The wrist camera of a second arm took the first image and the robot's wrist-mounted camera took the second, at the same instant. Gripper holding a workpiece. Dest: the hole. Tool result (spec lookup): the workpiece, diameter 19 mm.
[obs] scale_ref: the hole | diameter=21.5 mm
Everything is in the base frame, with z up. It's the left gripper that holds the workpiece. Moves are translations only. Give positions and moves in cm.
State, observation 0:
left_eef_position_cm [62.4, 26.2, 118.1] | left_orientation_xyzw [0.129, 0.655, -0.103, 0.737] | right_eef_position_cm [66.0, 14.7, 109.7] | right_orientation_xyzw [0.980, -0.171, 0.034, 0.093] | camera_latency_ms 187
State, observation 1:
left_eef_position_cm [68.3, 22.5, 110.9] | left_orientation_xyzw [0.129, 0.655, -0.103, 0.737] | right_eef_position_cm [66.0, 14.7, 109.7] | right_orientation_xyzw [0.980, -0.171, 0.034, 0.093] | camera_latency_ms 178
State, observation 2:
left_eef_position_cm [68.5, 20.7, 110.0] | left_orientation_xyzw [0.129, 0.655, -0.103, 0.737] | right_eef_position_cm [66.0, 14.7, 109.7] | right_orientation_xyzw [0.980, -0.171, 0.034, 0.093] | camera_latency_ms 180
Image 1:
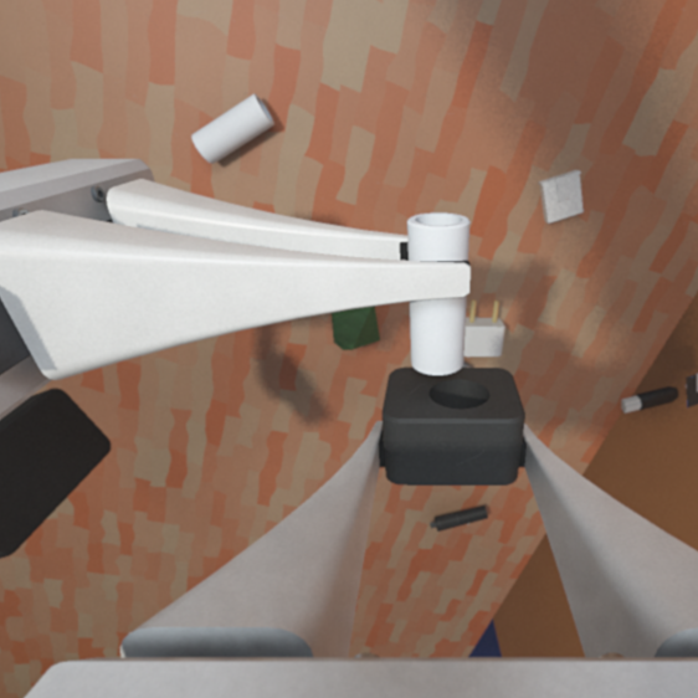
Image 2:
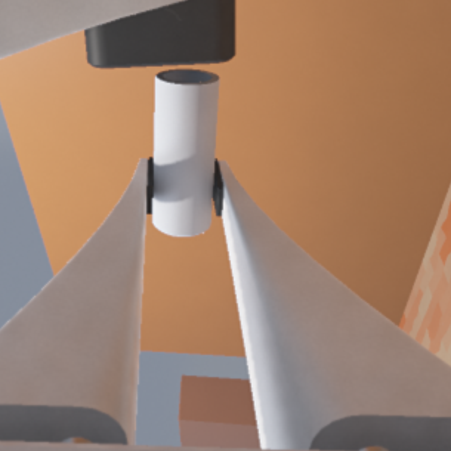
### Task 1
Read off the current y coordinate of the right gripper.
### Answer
14.7 cm
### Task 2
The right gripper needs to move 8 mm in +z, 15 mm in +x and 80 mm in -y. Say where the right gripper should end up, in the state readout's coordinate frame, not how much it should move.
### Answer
[67.5, 6.7, 110.5]
